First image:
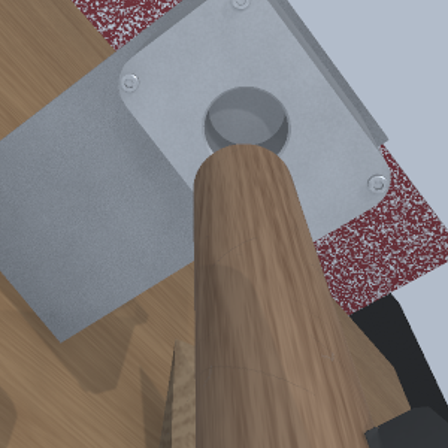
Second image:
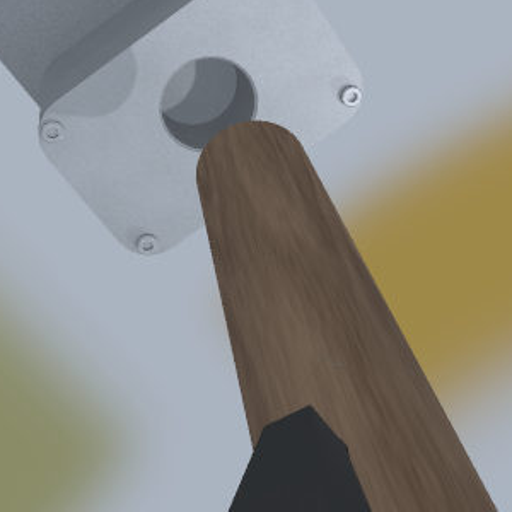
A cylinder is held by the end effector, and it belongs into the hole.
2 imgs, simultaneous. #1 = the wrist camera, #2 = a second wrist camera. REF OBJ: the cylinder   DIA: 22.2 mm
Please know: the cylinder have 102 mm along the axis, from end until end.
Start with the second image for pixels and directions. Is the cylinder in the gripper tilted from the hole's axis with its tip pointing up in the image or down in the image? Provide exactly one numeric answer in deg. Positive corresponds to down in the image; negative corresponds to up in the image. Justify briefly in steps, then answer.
Tip at x=250, y=168
50 mm back along its center line: x=309, y=328
If it were straight, that would be at x=336, y=299
The difference has a component of 27.9 px down in the image
At about 6.41 px/mm, that's 27.9 / 6.41 = 4.4 mm
Its tail end leans asin(4.4 / 50) = 5° that way, so its tip points up in the image
=> -5

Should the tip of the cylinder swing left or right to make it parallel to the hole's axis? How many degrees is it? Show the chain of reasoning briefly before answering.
Tip at x=250, y=168
50 mm back along its center line: x=309, y=328
If it were straight, that would be at x=336, y=299
The difference has a component of 24.9 px left
At about 7.01 px/mm, that's 24.9 / 7.01 = 3.6 mm
Its tail end leans asin(3.6 / 50) = 4° that way, so its tip points right
=> left, 4°
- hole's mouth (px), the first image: x=245, y=129
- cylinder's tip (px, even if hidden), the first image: x=242, y=185
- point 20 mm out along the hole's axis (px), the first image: x=244, y=151
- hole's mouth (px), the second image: x=208, y=105
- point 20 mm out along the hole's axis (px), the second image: x=225, y=130
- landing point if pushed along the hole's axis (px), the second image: x=209, y=104
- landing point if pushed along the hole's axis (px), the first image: x=244, y=129
